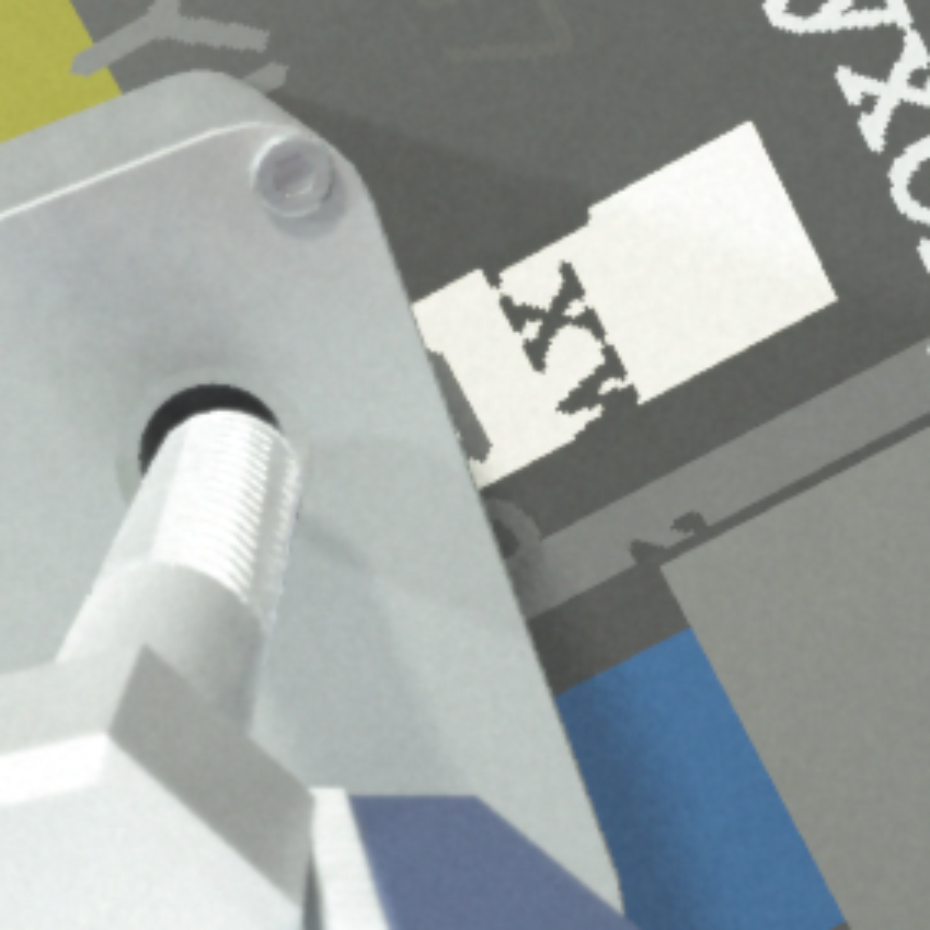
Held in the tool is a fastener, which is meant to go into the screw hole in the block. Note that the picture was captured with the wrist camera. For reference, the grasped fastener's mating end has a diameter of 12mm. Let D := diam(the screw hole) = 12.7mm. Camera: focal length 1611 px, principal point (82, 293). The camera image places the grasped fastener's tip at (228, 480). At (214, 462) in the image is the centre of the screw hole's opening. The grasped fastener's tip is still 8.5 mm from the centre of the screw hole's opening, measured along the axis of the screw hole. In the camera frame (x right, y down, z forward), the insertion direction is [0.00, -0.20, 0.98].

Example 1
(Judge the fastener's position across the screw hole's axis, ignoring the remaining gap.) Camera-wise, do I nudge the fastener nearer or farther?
farther
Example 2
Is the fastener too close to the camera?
Yes.
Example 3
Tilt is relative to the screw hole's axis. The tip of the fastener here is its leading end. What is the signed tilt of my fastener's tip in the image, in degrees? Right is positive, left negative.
12°
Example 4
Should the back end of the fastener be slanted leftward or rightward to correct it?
It should be slanted rightward.
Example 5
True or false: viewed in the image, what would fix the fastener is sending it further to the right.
False
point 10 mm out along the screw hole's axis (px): (225, 501)
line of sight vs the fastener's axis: 21 degrees
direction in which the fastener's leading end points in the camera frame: [0.21, -0.23, 0.95]
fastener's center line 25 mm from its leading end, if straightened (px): (263, 604)
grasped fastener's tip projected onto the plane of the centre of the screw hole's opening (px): (219, 448)
